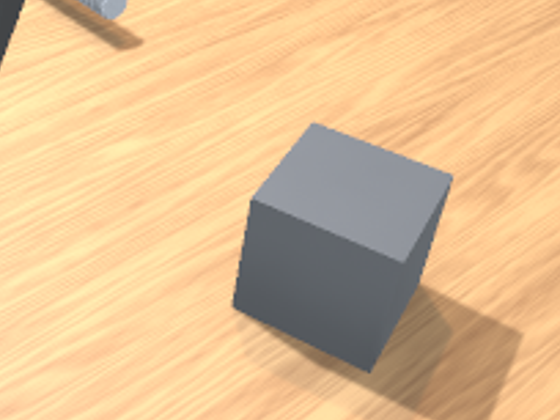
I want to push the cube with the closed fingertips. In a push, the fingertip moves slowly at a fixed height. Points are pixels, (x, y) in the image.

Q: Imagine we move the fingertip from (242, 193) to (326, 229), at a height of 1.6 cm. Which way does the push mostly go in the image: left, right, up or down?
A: right

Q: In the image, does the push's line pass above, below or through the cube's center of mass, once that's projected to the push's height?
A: Above it

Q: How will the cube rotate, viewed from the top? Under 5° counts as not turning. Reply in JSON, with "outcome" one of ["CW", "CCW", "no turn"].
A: {"outcome": "CW"}
